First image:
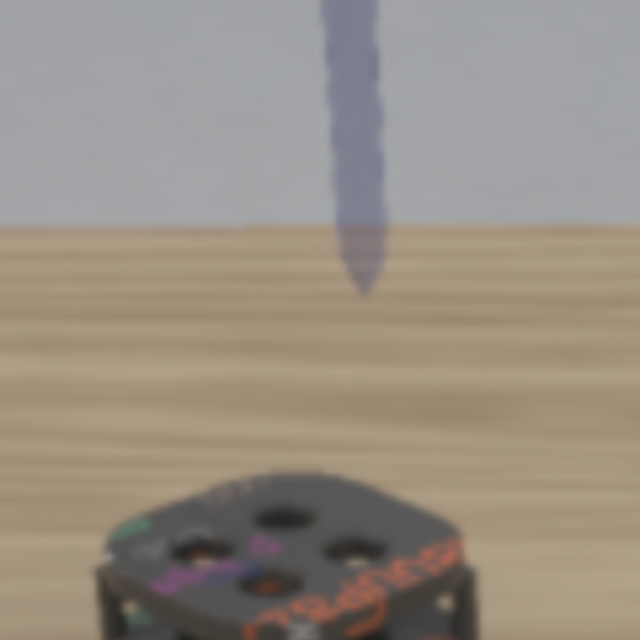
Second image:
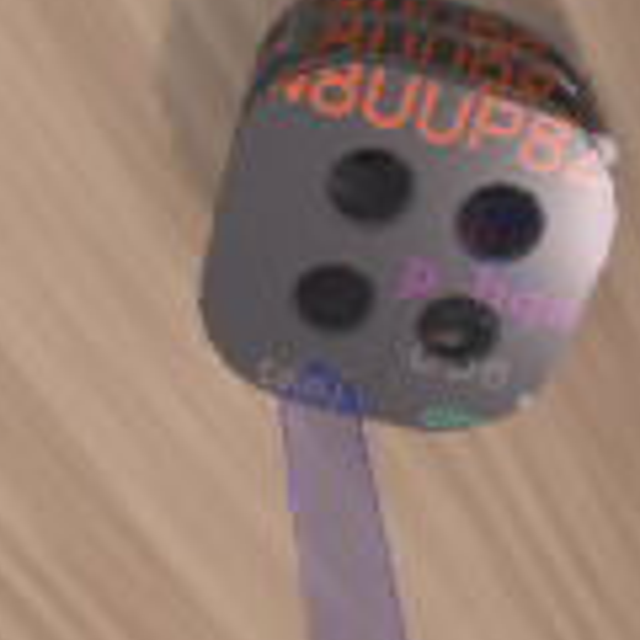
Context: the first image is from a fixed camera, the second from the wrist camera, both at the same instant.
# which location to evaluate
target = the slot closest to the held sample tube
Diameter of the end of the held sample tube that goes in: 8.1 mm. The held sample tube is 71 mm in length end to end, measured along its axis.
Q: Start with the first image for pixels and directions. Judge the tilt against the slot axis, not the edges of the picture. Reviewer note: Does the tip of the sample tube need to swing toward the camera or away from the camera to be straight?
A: The tip needs to swing 7.8° toward the camera.
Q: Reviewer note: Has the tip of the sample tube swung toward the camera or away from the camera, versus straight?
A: The tip has swung 7.8° away from the camera.
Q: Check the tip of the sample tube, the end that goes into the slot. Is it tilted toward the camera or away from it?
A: Away from it
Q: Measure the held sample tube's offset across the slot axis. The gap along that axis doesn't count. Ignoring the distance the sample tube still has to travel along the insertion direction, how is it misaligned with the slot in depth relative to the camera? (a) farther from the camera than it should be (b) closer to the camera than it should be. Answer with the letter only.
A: a
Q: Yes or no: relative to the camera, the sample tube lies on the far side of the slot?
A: Yes
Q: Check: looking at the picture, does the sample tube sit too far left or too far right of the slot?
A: Too far right
